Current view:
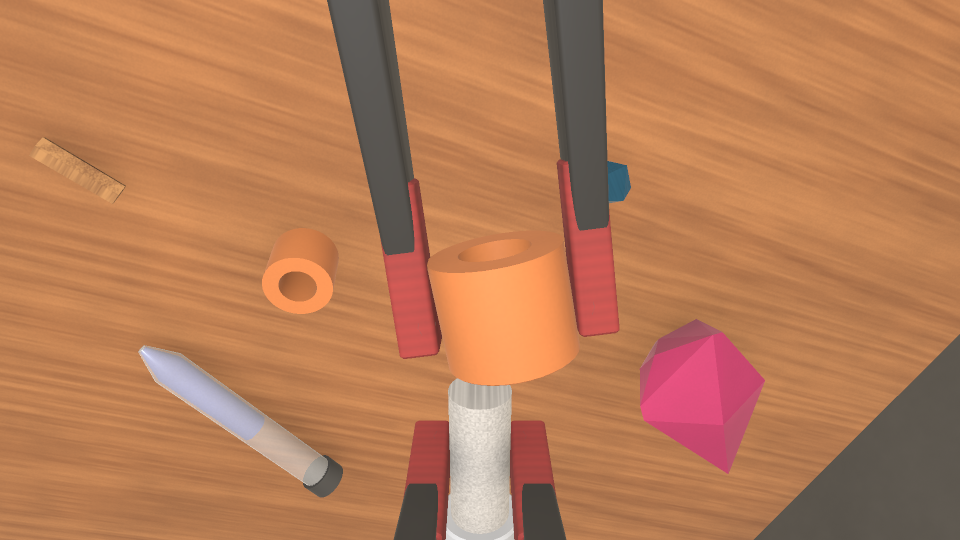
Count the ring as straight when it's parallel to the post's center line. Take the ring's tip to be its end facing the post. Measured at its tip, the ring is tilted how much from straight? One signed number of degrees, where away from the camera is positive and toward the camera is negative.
-8°
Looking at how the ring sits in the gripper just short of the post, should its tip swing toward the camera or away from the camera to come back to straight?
Its tip should swing 8° away from the camera.
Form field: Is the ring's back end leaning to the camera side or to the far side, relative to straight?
The back end leans 8° to the far side.
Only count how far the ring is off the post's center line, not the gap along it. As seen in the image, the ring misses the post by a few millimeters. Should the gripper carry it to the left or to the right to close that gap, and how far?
To the left, 7 mm
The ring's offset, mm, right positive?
7 mm
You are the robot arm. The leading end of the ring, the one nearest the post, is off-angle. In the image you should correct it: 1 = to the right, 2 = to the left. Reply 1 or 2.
2
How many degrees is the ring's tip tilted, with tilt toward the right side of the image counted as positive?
11°
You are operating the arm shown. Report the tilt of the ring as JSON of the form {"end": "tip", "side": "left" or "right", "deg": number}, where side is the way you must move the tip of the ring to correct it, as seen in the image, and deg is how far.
{"end": "tip", "side": "left", "deg": 11}
